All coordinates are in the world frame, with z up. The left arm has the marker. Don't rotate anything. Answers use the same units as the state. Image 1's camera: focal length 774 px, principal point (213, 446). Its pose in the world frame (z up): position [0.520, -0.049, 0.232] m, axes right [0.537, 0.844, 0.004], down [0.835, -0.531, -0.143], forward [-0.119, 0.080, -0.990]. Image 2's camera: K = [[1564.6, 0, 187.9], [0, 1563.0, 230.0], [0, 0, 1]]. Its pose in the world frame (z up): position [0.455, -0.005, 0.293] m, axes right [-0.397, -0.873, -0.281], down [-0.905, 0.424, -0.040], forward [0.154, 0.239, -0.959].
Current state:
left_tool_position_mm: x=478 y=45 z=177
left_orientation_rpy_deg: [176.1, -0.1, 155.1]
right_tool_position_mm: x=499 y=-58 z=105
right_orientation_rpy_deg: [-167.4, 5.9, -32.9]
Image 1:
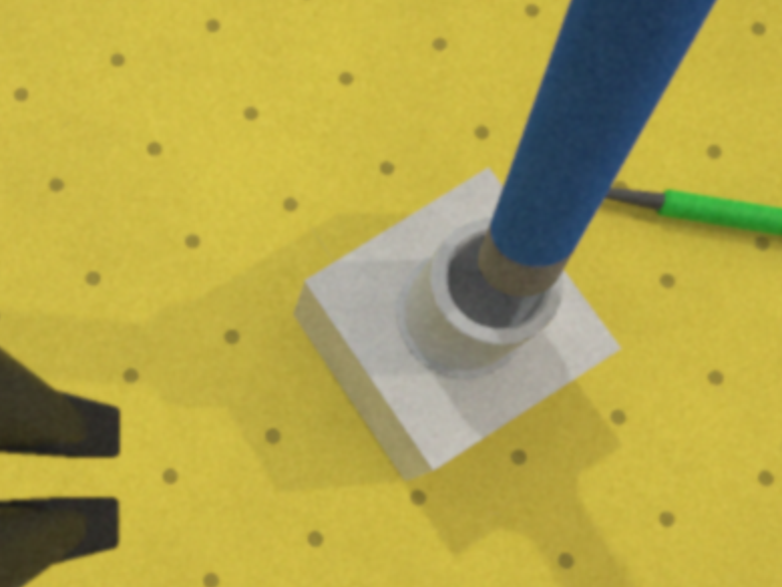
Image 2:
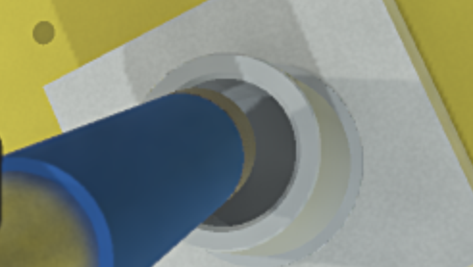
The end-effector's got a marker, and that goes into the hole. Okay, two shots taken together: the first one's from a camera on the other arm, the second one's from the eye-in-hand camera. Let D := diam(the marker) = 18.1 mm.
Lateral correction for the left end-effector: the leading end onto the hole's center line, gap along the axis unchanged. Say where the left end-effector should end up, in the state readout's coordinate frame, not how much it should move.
x=478 y=44 z=177
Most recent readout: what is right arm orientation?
[-167.4, 5.9, -32.9]
